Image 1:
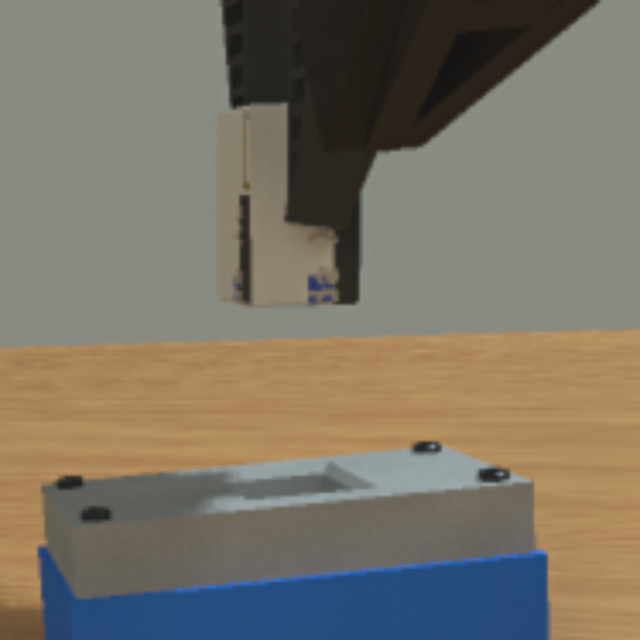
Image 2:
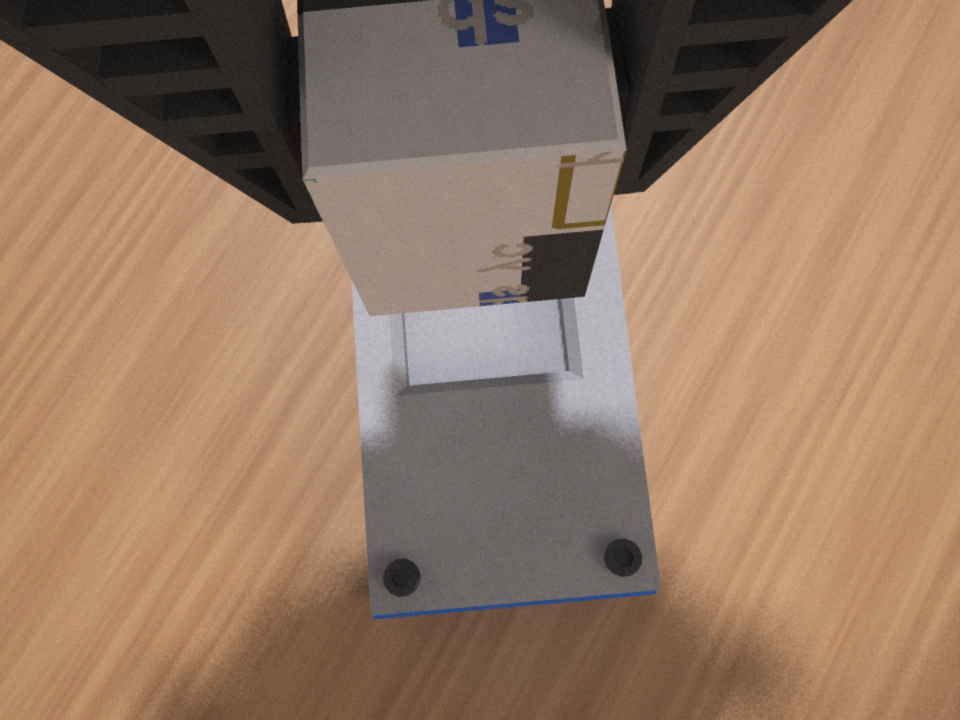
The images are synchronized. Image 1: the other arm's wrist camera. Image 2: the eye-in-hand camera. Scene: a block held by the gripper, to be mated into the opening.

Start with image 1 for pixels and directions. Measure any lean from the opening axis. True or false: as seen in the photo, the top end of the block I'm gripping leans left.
False

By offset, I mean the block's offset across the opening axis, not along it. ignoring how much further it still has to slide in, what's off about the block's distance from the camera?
it's too far

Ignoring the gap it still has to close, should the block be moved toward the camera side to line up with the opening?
Yes

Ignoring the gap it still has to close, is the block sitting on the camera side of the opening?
No

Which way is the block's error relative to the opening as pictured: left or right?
Right

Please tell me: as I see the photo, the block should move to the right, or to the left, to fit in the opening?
To the left

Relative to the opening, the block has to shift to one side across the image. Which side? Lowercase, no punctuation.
left
